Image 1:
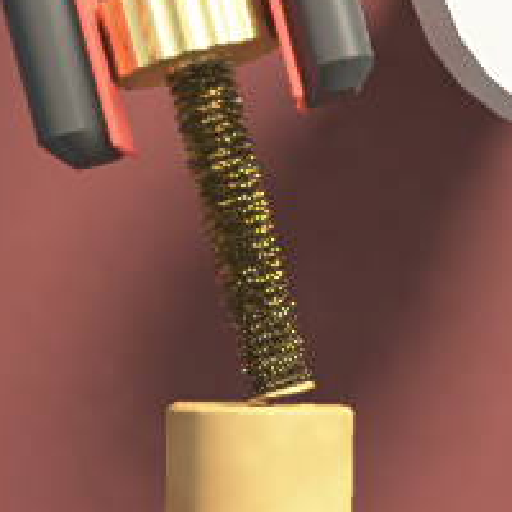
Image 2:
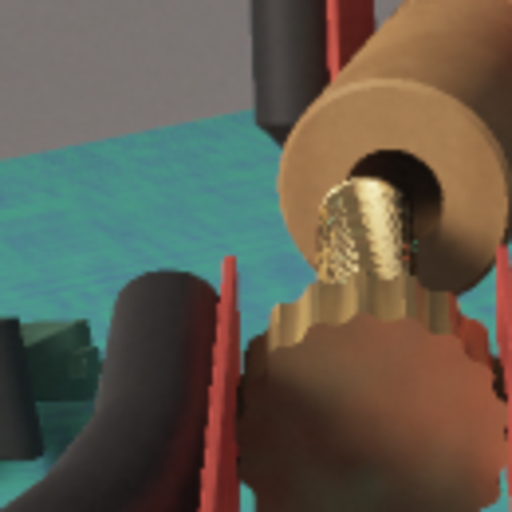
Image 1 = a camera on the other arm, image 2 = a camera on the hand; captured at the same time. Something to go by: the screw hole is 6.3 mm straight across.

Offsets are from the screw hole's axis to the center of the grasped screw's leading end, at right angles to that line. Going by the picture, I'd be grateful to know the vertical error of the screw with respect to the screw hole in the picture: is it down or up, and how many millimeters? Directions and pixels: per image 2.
Down, 1.4 mm
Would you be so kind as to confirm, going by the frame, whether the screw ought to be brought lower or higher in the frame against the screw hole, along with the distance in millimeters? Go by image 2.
Higher, 1.4 mm
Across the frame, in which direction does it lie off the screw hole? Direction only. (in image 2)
left
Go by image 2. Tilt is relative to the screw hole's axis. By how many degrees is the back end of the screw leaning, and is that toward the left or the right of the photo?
15°, toward the right.
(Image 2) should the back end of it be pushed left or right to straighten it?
left
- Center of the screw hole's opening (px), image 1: (260, 405)
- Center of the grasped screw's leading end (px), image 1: (281, 395)
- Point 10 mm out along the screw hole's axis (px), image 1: (262, 281)
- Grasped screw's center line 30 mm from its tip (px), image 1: (190, 35)
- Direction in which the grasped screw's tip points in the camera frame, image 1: [0.25, 0.97, 0.06]
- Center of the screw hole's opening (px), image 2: (394, 197)
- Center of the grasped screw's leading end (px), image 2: (365, 220)
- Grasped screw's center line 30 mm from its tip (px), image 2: (371, 415)
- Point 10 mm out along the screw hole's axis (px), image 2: (352, 254)
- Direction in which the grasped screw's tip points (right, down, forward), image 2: [-0.01, -0.34, 0.94]
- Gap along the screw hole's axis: 0.8 mm
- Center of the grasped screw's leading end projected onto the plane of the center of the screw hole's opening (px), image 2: (368, 215)
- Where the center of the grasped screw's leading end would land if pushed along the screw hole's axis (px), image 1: (281, 405)
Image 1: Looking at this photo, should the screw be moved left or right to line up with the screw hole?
It should be moved left.
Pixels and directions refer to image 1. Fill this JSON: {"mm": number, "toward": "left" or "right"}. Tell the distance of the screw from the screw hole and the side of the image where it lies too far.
{"mm": 1.7, "toward": "right"}
